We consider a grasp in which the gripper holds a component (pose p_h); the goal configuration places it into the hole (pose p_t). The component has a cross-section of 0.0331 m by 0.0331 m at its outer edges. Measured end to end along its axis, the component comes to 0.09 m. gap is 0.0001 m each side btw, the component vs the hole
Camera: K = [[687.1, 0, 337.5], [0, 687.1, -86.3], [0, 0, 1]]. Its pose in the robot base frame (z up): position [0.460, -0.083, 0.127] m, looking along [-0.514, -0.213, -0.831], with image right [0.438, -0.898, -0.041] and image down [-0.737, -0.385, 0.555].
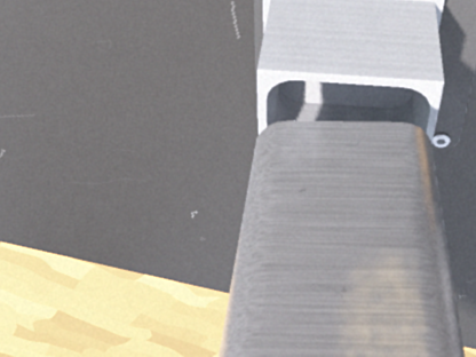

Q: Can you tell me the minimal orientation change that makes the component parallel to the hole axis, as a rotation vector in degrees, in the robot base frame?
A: [3, -10, 0]

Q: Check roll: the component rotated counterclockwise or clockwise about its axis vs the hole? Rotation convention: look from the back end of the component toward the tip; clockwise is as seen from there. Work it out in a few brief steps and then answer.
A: Across its tip, its midline runs from [257, 188] to [429, 191]
Matched to the hole, that would run from [257, 185] to [428, 194]
So it's rolled about 3° counterclockwise
So: Counterclockwise

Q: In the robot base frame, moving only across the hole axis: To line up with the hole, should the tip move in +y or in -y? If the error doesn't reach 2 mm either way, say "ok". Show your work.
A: Move right ≈ 0.0 mm, along [0.42, -0.91, 0.00]
Move away from the camera ≈ 1.5 mm, along [-0.91, -0.42, 0.00]
y: 0.0 × -0.91 + 1.5 × -0.42 = -0.6 mm
So: ok

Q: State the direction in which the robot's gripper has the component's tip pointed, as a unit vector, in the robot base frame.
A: [-0.17, -0.06, -0.98]

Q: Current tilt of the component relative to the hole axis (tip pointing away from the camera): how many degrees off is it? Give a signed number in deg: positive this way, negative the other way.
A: 10

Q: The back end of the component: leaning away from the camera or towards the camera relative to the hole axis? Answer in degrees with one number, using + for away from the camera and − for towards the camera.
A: -10

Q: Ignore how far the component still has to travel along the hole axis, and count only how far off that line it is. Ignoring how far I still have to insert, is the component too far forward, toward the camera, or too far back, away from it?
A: It's too far forward.

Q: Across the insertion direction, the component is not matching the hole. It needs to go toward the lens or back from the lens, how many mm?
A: Back from the lens, 1.5 mm.

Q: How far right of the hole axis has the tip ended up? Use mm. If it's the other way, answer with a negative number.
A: 0.0

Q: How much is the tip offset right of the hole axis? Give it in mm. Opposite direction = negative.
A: 0.0

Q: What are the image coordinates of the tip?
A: [343, 189]

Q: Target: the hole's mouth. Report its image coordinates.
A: [345, 138]

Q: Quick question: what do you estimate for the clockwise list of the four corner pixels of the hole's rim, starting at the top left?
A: [265, 77], [434, 88], [415, 191], [267, 181]

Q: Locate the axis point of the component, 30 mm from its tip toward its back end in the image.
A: [342, 339]

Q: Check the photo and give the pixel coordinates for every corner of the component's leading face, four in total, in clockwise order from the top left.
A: [254, 120], [434, 122], [424, 252], [261, 250]

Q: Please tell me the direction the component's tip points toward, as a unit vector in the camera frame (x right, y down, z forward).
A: [0.01, -0.40, 0.92]

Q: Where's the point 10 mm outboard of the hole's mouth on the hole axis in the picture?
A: [343, 179]

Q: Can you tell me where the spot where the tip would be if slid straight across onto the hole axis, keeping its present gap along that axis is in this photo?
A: [343, 194]

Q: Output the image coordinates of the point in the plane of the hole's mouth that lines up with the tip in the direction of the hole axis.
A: [345, 133]

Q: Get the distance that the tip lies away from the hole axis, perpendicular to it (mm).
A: 1.5 mm
